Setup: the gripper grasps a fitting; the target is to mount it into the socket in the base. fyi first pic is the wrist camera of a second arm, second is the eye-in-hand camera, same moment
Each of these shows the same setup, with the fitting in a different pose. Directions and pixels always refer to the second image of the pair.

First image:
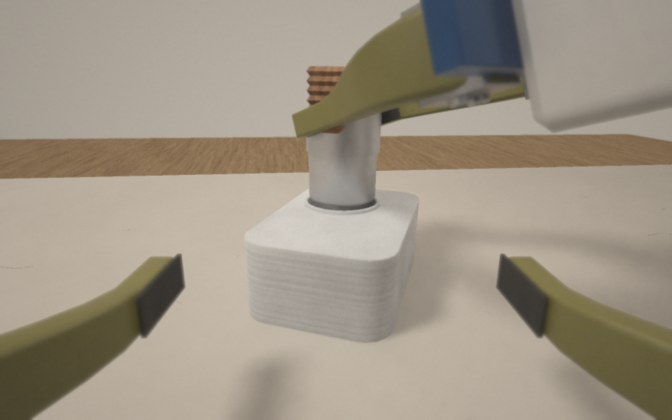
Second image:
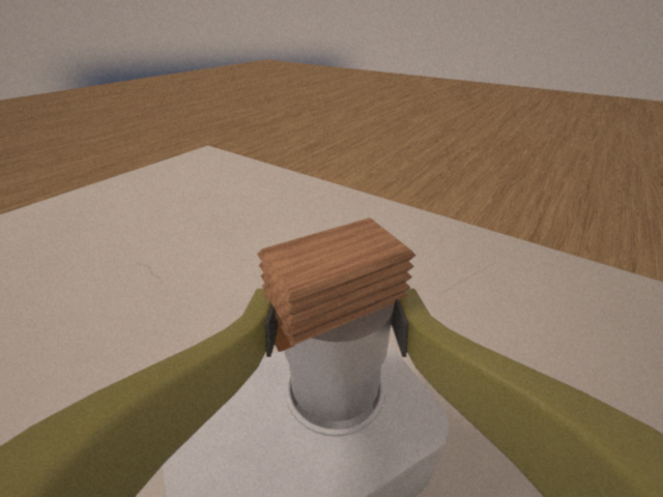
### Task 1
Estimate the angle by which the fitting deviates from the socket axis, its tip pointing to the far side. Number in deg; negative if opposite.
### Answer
0
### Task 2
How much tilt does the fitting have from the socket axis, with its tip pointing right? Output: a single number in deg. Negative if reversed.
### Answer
0
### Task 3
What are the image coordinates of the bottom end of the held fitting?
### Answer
[335, 381]
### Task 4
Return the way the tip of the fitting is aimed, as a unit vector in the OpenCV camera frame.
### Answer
[0.00, 0.82, 0.58]

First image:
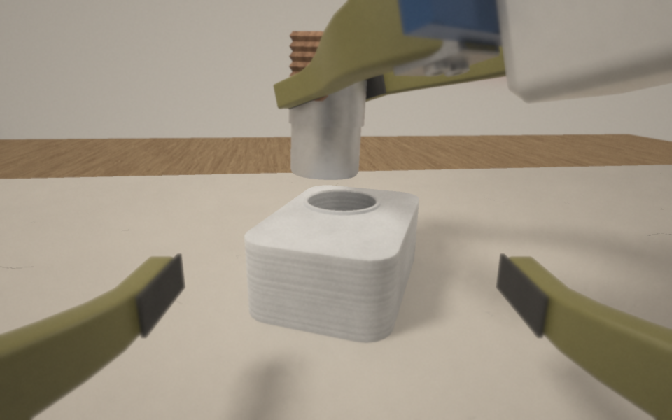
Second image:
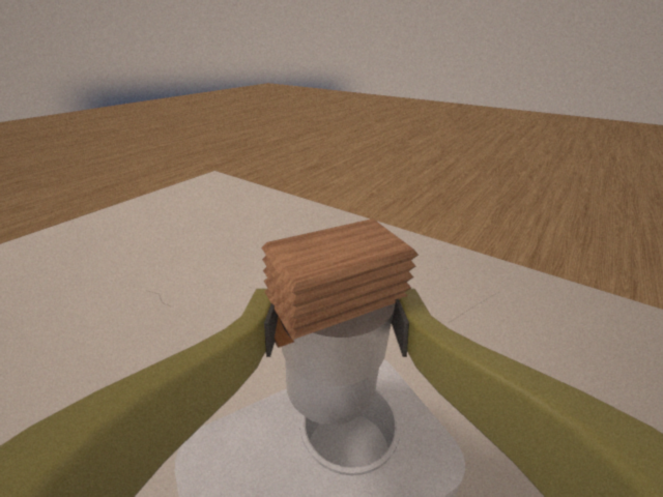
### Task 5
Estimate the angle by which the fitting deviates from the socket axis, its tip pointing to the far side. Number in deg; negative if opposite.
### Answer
0
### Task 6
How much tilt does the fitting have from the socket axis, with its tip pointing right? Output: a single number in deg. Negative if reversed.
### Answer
-2
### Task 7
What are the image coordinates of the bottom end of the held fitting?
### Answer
[330, 384]
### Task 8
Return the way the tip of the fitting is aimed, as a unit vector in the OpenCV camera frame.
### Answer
[-0.05, 0.85, 0.53]

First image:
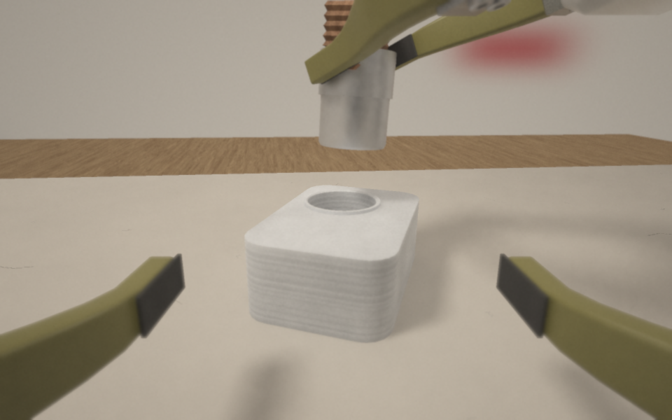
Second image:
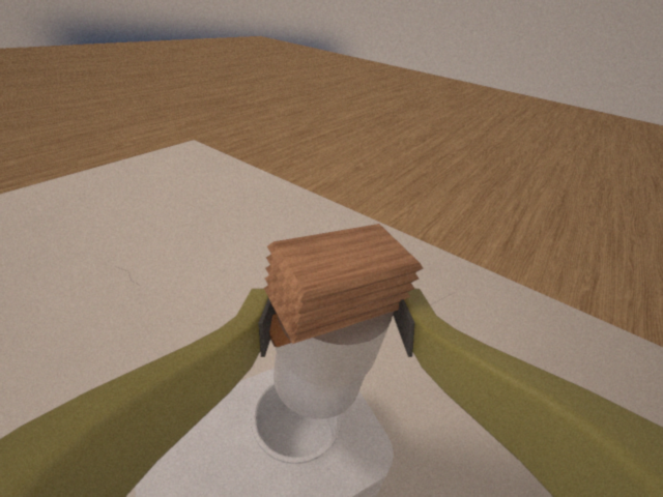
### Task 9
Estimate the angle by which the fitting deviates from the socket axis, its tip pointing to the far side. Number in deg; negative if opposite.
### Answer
-1
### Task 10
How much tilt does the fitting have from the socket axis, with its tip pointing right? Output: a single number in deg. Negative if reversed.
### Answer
-4
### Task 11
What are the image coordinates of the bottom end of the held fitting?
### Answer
[316, 378]
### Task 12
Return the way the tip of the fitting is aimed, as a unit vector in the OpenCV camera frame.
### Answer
[-0.17, 0.79, 0.59]
